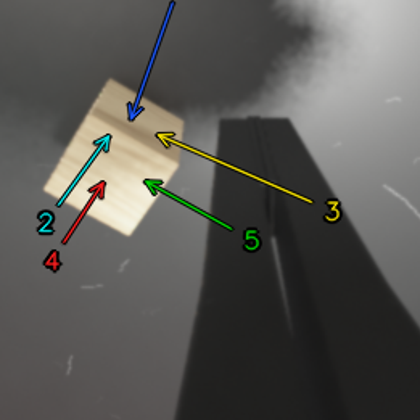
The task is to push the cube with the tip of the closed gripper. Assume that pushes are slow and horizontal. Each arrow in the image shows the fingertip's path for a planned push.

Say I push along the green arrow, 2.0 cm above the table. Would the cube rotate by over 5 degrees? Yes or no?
No
